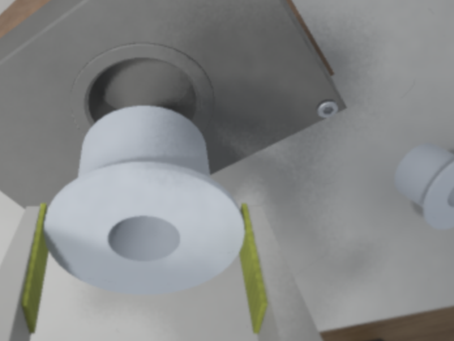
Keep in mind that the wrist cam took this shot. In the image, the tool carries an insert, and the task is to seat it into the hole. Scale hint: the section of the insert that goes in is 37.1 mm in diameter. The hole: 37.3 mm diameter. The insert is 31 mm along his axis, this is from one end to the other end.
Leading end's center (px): [144, 155]
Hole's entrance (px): [142, 107]
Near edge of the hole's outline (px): [142, 61]
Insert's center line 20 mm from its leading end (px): [144, 206]
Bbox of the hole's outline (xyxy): [87, 61, 196, 147]
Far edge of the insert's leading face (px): [144, 197]
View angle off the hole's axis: 38°
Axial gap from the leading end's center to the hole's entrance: 27 mm
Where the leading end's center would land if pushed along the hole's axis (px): [143, 101]
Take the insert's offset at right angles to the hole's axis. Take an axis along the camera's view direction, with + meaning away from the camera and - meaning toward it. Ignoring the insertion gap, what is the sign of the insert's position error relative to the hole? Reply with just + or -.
-
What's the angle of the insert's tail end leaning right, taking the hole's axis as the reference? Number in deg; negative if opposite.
0
